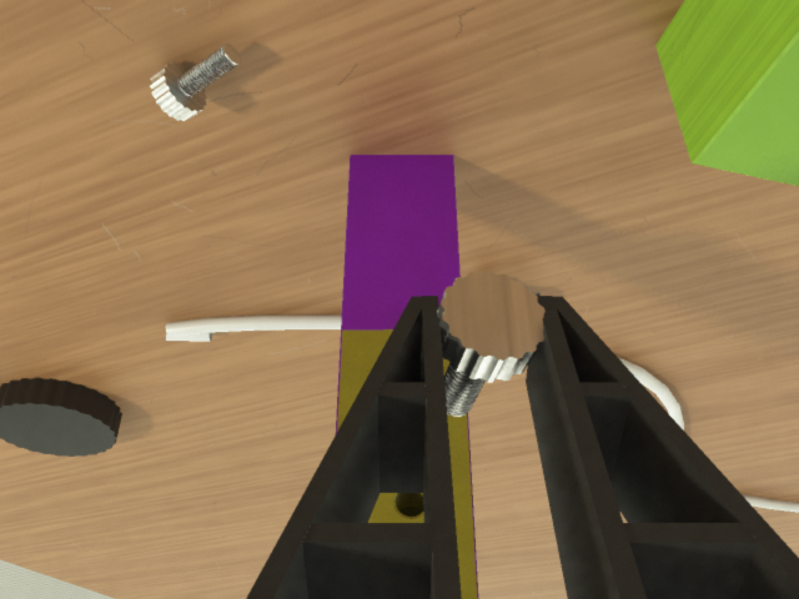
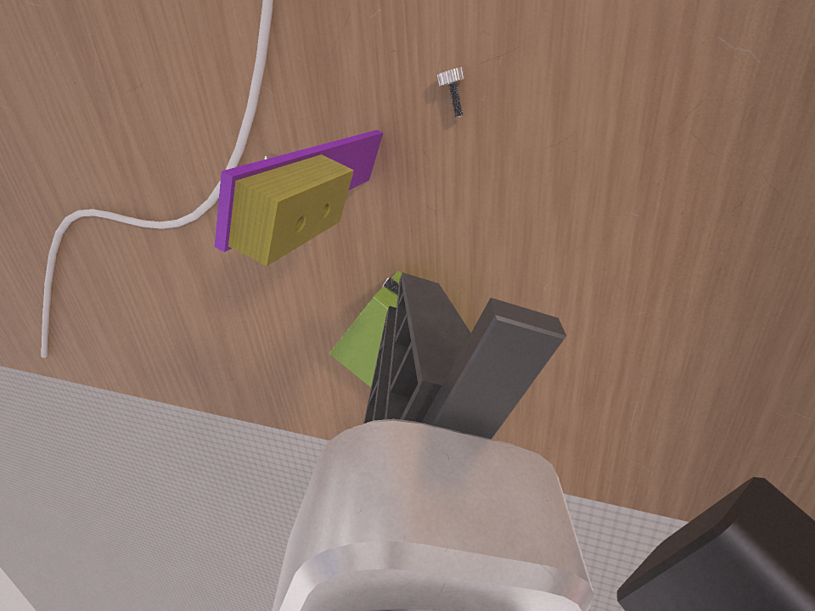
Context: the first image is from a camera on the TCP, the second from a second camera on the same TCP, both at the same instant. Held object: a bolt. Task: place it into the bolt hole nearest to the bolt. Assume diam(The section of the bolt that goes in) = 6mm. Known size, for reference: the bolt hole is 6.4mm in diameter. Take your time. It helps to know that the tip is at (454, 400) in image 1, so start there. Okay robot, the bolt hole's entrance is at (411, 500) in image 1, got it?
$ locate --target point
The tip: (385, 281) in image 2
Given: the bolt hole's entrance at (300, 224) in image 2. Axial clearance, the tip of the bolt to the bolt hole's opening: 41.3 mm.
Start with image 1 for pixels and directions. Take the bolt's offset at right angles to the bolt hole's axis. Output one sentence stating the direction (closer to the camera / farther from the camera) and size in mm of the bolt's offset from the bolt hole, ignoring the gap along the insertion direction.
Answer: The bolt is 1.2 mm farther from the camera.

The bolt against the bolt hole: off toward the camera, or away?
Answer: away

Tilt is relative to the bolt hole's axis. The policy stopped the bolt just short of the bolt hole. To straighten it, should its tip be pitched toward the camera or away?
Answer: Its tip should be pitched away from the camera.

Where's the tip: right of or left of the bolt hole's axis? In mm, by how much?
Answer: right, 6.1 mm

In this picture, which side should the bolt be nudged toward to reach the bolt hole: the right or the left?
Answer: It should be nudged toward the left.

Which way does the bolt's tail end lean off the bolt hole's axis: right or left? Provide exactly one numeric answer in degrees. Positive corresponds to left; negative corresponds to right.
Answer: -10

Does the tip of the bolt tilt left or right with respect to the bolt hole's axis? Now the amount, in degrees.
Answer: left, 10 degrees
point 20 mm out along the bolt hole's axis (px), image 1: (412, 459)
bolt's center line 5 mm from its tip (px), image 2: (396, 288)
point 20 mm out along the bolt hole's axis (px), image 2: (343, 245)
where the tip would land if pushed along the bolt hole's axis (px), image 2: (298, 236)
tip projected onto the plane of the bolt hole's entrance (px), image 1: (442, 497)

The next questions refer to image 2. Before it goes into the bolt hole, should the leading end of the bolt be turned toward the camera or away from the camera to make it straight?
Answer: away

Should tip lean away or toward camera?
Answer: away
